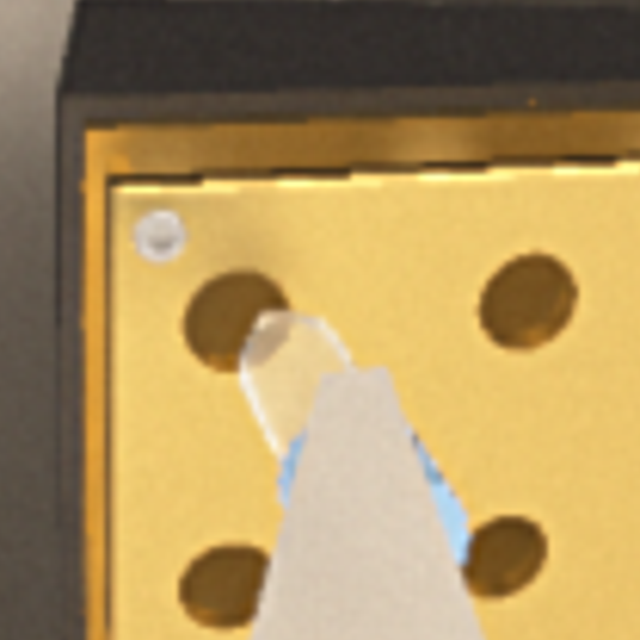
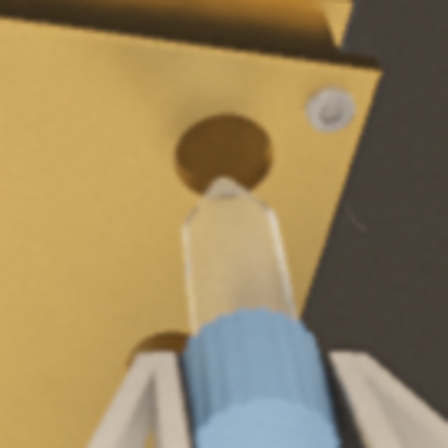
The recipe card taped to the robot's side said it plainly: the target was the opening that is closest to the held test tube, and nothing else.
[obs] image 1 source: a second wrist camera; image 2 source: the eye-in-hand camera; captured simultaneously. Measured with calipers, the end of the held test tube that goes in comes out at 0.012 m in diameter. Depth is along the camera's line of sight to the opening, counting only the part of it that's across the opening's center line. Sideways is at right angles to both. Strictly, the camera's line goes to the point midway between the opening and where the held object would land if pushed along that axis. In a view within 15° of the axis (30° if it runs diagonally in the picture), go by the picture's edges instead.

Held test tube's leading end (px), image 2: [222, 187]
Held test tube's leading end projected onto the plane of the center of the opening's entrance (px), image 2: [221, 179]
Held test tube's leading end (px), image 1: [269, 324]
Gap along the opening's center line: 2.0 mm
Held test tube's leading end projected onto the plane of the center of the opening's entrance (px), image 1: [265, 317]
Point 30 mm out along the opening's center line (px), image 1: [299, 440]
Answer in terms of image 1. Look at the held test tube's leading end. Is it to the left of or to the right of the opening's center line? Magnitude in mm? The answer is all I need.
3.2 mm right
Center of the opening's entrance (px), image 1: [237, 322]
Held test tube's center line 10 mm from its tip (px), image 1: [289, 360]
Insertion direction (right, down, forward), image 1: [-0.25, -0.27, 0.93]
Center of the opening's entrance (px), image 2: [223, 157]
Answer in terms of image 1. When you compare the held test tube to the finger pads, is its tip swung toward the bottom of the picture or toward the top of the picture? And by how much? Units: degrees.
0°
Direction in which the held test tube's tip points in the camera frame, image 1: [-0.24, -0.28, 0.93]
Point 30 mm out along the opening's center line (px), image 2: [247, 294]
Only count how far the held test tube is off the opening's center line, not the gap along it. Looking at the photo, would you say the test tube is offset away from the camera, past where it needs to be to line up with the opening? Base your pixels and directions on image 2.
Yes
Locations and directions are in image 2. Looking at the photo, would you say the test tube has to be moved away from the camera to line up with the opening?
No
